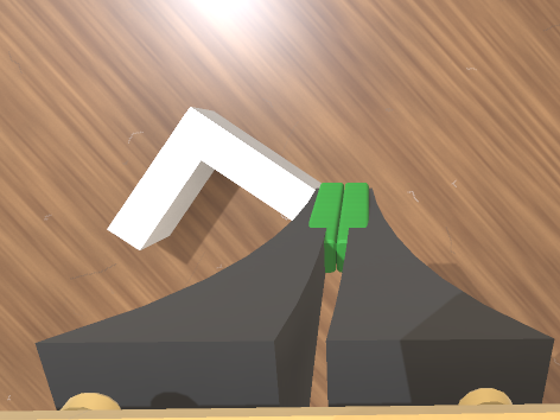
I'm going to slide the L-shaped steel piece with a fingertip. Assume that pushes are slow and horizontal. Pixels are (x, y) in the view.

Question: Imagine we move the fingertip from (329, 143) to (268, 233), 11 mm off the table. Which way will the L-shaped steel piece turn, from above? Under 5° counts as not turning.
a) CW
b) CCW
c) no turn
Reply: a

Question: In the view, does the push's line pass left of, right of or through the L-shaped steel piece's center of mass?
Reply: Right of it

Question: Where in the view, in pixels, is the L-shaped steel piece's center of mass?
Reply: (218, 175)
